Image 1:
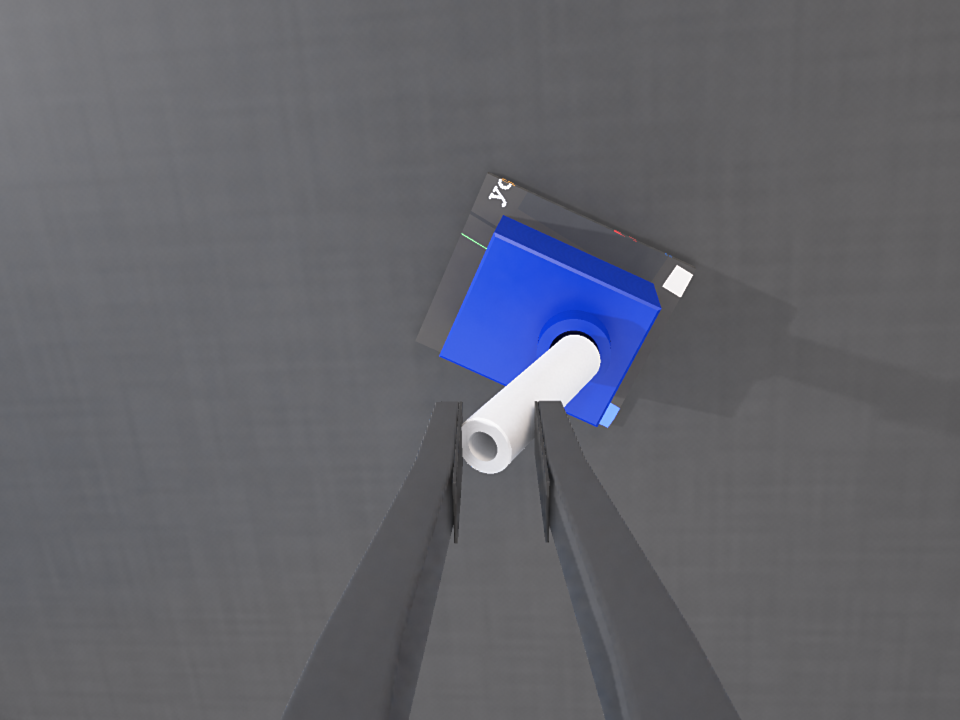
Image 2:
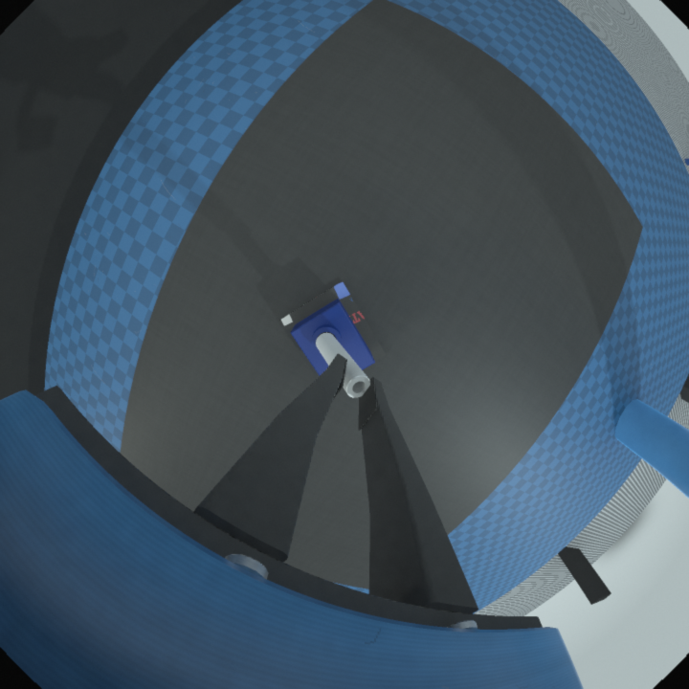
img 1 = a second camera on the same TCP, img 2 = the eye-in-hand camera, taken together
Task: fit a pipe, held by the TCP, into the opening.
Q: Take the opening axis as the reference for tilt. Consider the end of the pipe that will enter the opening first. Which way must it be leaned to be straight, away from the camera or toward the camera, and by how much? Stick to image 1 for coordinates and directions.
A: Away from the camera, 2°
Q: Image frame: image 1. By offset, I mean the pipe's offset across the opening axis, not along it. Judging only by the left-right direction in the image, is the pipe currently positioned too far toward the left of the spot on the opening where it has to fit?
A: No
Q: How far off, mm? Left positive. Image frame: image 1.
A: -1 mm
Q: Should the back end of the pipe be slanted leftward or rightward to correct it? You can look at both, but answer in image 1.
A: It should be slanted rightward.
